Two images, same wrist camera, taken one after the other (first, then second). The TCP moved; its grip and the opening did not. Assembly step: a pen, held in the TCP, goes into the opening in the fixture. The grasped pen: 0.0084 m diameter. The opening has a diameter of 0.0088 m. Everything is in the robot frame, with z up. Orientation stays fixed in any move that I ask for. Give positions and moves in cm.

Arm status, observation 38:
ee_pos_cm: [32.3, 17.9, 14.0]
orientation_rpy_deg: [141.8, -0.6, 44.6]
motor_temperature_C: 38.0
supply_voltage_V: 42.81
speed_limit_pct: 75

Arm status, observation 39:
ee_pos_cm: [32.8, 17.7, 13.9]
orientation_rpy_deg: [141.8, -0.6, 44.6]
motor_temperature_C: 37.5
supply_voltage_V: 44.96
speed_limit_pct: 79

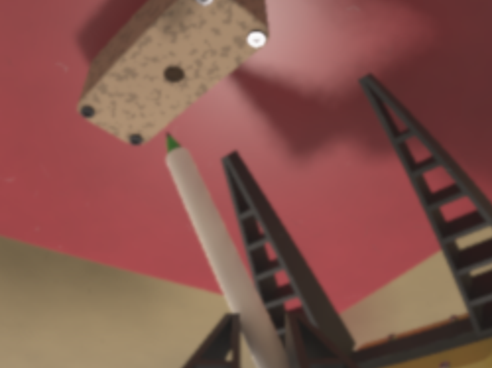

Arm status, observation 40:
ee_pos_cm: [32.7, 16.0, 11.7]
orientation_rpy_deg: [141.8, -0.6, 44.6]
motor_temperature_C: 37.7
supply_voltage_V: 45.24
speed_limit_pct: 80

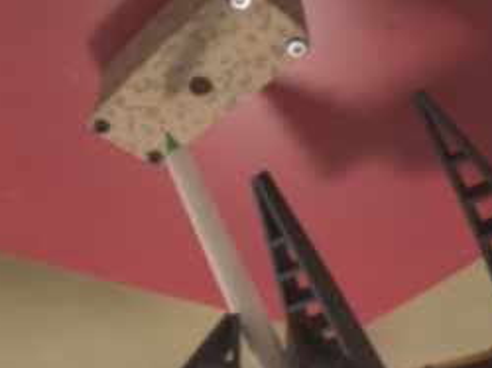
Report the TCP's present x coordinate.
32.7
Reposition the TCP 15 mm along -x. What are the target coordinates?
[31.2, 16.0, 11.7]
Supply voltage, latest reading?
45.24 V
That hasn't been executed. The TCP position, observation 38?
[32.3, 17.9, 14.0]
